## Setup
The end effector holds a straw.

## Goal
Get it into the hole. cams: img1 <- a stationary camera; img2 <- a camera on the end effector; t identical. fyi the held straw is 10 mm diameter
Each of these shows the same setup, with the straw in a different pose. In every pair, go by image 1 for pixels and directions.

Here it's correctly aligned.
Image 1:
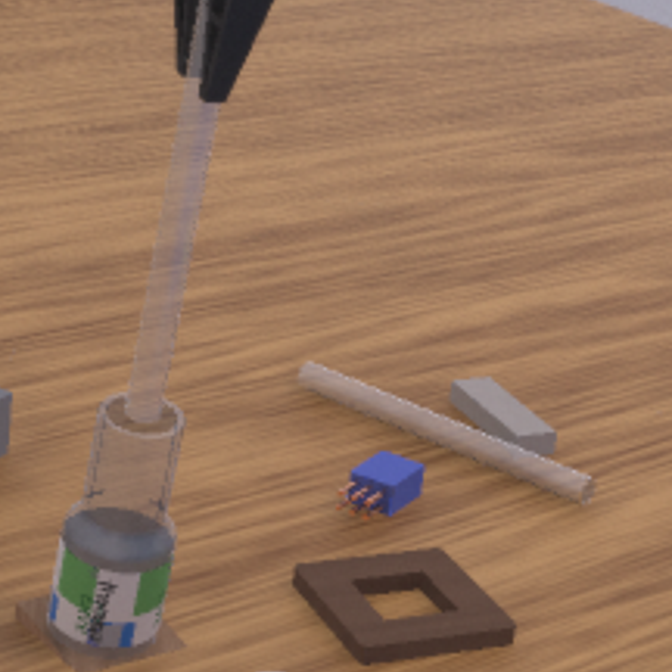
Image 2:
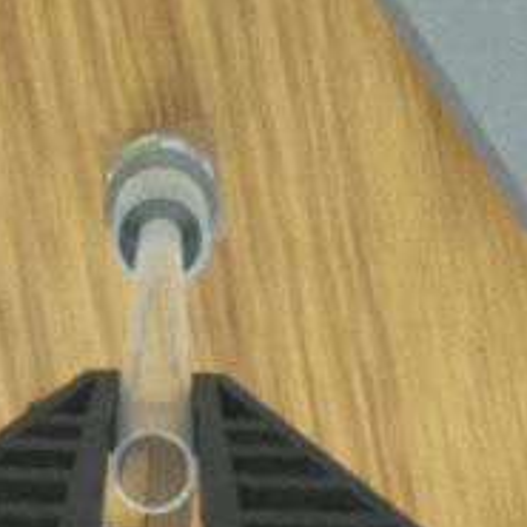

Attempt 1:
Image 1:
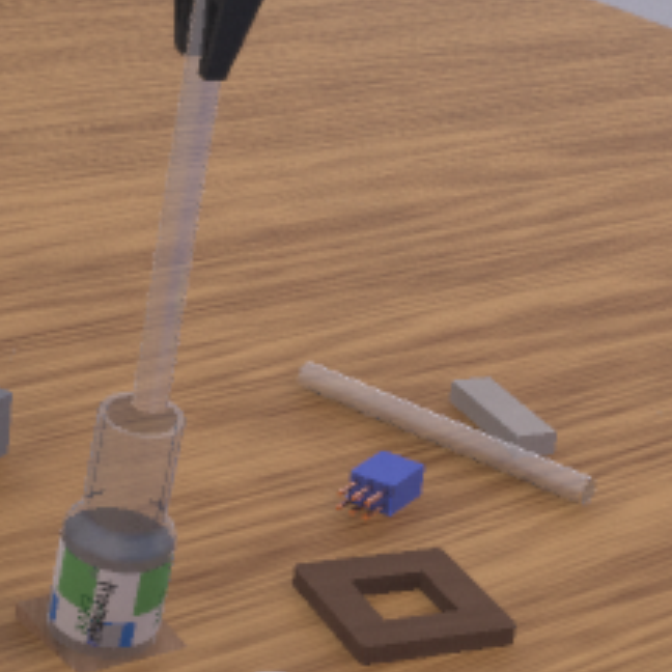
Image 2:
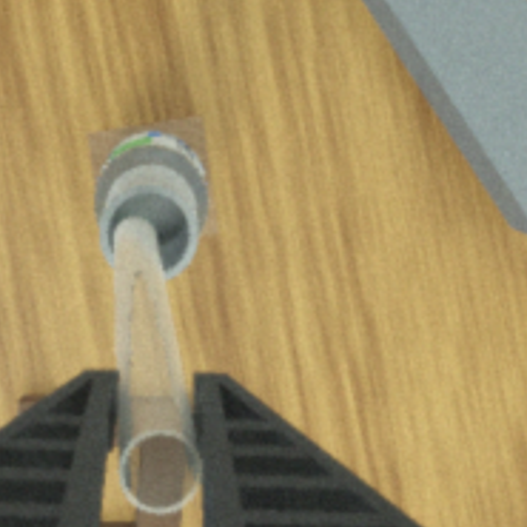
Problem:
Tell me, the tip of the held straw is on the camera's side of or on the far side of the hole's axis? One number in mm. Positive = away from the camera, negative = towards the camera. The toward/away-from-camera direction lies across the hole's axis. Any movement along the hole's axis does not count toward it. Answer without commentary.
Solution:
-3
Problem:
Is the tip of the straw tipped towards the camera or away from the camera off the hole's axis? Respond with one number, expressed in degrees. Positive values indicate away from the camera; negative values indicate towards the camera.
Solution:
-3
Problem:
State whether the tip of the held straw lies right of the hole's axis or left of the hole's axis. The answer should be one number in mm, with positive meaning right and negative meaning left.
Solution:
1

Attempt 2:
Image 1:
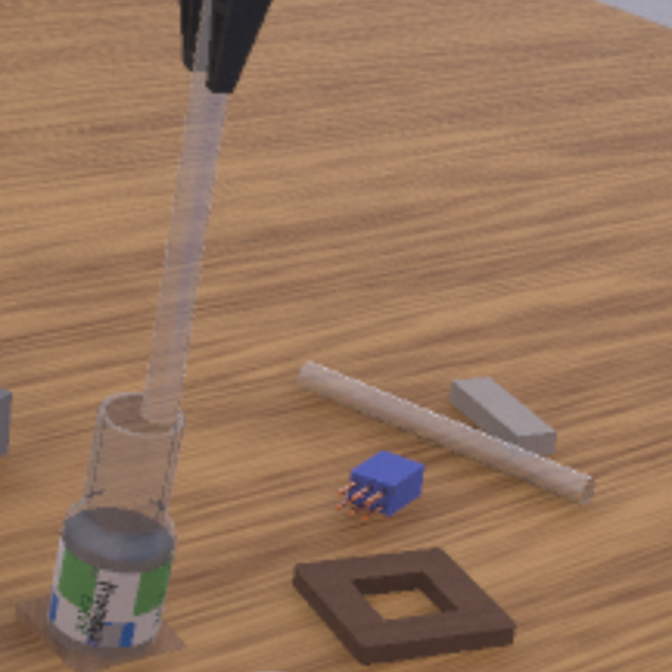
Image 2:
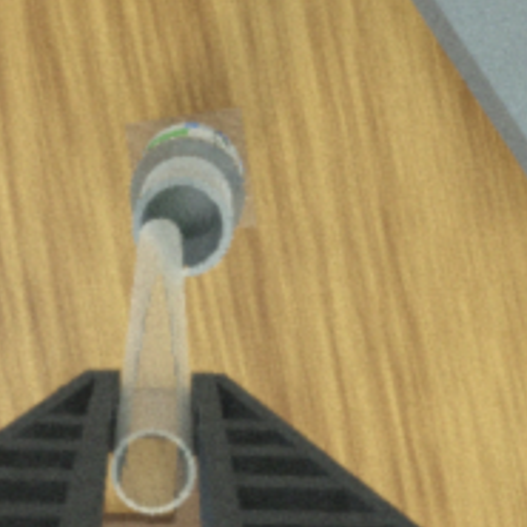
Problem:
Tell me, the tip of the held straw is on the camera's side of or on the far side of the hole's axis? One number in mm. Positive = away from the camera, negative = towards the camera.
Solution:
-3
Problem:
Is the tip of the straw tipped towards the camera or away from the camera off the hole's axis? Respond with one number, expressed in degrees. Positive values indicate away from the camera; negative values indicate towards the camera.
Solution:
-2
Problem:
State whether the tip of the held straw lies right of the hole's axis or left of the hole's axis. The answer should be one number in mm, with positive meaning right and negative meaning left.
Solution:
5

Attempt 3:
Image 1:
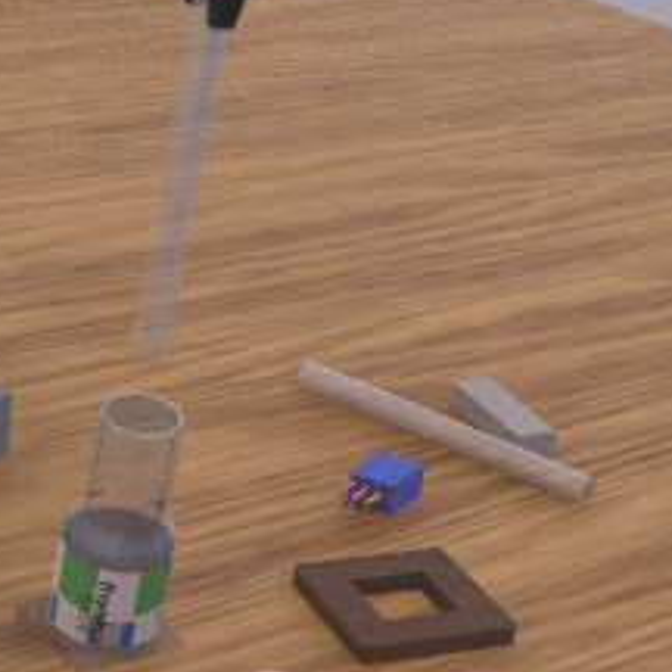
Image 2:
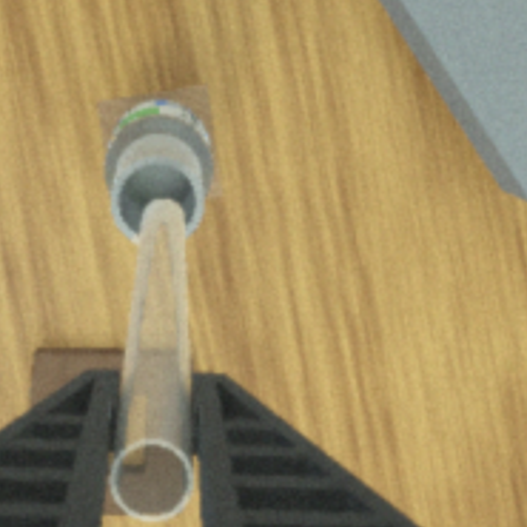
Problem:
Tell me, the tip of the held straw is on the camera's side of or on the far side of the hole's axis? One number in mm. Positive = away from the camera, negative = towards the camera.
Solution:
1
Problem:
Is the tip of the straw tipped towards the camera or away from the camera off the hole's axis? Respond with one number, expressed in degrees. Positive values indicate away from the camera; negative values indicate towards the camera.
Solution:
0
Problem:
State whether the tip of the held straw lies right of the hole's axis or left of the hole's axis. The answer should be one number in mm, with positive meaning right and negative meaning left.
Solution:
-1

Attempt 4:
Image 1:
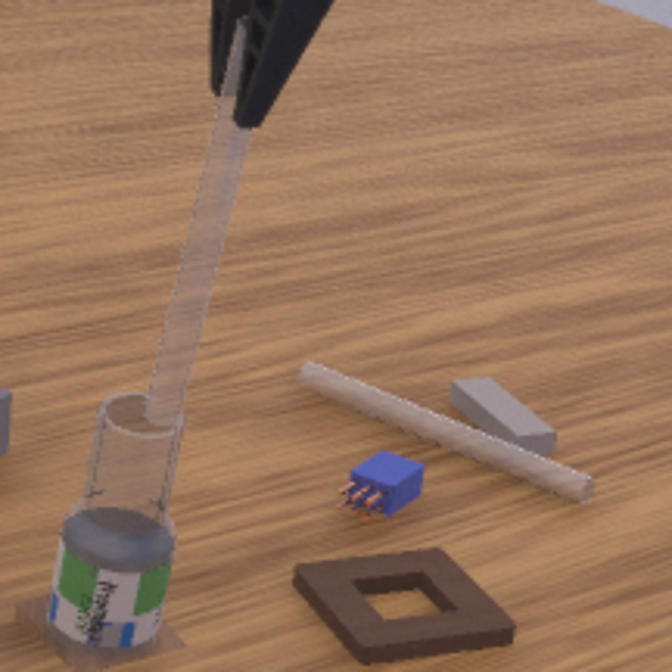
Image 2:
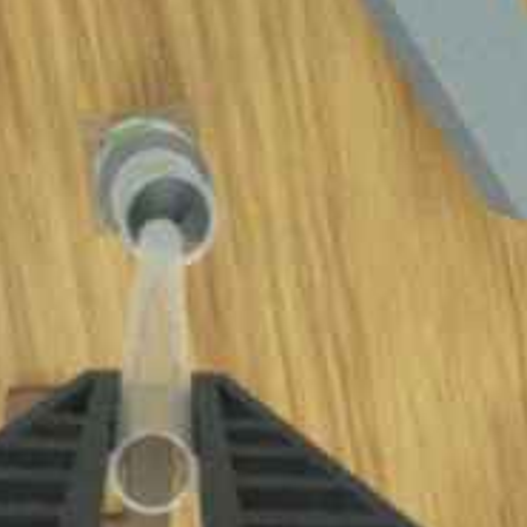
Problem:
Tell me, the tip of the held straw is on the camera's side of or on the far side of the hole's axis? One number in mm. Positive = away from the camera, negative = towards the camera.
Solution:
0
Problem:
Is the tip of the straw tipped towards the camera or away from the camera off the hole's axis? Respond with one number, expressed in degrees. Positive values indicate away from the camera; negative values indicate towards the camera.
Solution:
5
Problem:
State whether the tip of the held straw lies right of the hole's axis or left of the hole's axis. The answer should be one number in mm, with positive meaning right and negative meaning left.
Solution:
5
